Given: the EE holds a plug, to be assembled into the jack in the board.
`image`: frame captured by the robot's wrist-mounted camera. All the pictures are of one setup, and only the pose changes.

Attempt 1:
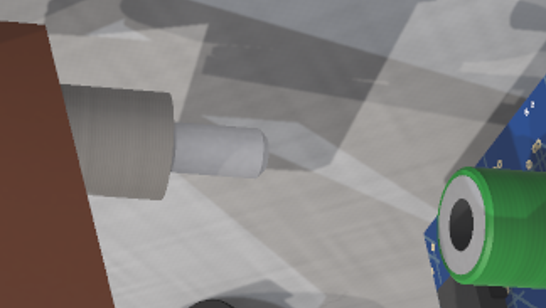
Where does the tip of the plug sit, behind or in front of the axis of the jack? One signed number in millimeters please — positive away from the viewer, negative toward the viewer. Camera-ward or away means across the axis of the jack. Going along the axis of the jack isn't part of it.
1.1
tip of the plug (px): [264, 154]
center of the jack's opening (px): [461, 224]
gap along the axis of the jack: 22.0 mm

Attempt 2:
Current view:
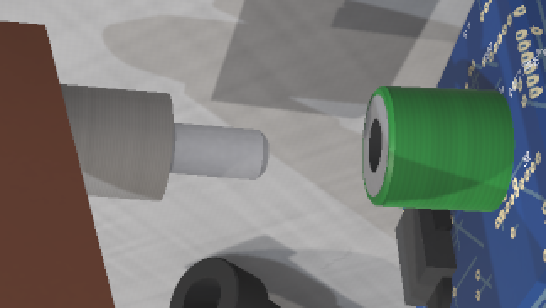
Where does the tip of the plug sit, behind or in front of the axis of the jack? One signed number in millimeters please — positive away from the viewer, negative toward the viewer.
1.9
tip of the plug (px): [264, 155]
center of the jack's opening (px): [375, 145]
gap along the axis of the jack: 11.3 mm

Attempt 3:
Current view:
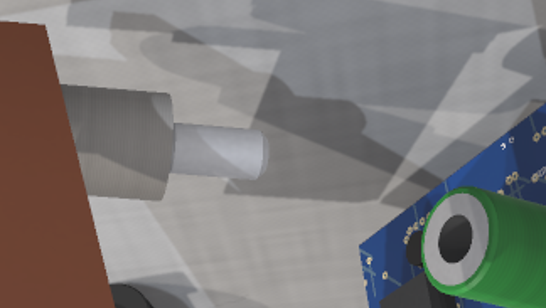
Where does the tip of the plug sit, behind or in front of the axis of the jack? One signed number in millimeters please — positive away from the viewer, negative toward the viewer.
0.5
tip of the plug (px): [264, 155]
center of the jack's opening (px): [455, 239]
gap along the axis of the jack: 26.1 mm

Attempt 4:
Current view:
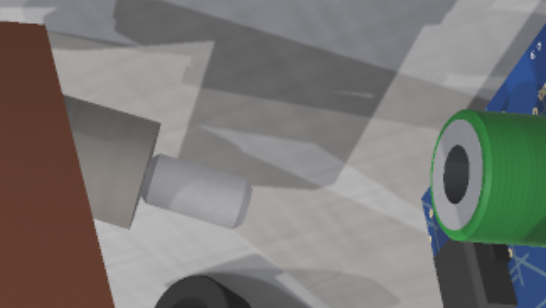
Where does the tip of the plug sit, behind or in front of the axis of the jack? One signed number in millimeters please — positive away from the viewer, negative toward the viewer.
8.3
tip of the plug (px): [247, 206]
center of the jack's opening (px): [456, 174]
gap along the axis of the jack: 18.3 mm

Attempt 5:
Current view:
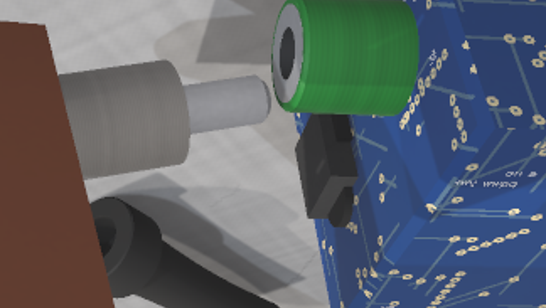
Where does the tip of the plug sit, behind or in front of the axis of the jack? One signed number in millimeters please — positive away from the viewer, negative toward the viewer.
3.5
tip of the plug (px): [264, 98]
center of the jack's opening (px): [287, 53]
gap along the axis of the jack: 1.3 mm
